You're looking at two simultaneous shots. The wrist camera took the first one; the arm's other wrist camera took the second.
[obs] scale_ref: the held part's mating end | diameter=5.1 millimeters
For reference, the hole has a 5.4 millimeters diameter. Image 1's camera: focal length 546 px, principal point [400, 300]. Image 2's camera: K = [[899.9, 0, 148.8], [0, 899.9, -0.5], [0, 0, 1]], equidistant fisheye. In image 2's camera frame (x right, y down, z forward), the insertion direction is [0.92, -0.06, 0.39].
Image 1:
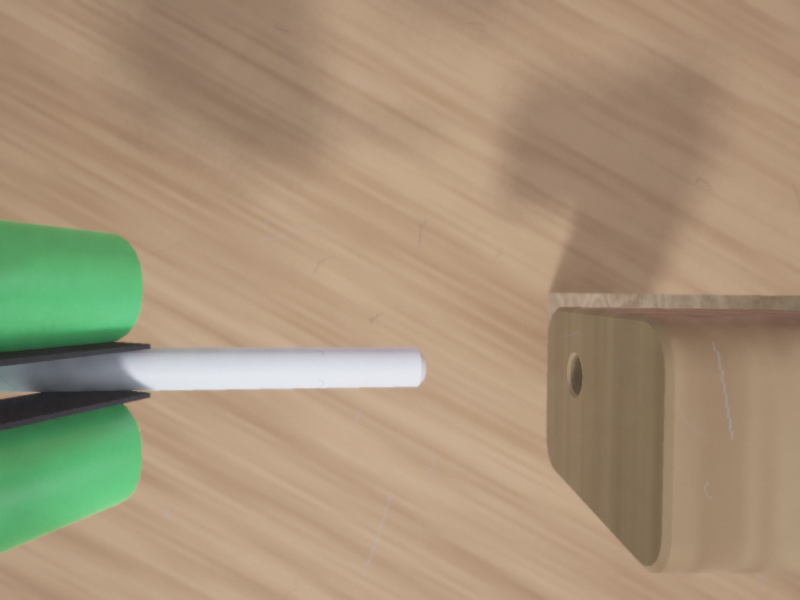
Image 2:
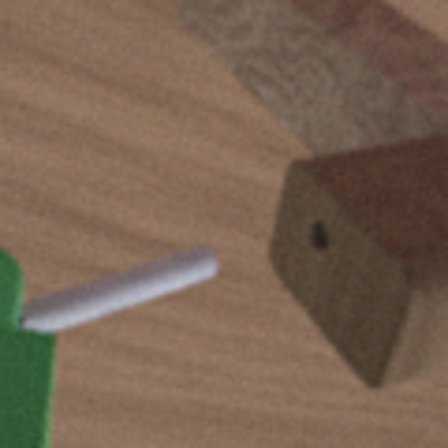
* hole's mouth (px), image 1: [574, 374]
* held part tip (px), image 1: [422, 366]
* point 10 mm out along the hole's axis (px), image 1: [501, 374]
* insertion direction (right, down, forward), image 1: [1.00, 0.01, 0.02]
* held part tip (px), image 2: [210, 258]
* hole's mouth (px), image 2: [318, 235]
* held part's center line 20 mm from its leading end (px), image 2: [99, 296]
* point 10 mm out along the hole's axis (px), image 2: [266, 247]
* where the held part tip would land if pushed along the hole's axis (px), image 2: [323, 234]
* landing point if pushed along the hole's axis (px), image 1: [577, 368]
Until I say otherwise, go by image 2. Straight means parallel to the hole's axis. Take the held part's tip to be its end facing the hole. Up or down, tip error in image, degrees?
Up 7°
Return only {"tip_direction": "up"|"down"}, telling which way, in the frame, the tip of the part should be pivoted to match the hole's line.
{"tip_direction": "down"}
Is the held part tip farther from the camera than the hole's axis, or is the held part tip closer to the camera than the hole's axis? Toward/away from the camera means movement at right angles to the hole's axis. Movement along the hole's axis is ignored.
closer
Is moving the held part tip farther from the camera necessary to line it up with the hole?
yes
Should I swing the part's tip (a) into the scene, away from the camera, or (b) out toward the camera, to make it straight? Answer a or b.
b
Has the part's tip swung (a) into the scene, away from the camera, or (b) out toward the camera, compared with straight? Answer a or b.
a
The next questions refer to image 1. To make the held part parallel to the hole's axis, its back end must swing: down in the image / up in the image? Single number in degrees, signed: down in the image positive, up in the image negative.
-1
